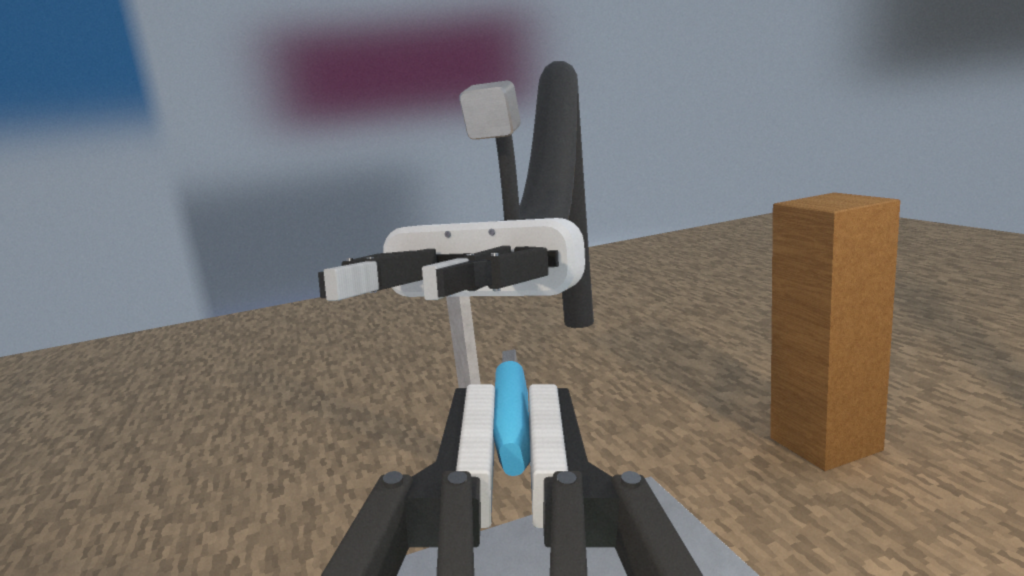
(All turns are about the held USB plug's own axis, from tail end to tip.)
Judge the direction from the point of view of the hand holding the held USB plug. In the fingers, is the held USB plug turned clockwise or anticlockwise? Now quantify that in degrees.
11° anticlockwise
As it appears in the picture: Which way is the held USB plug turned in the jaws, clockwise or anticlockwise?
anticlockwise
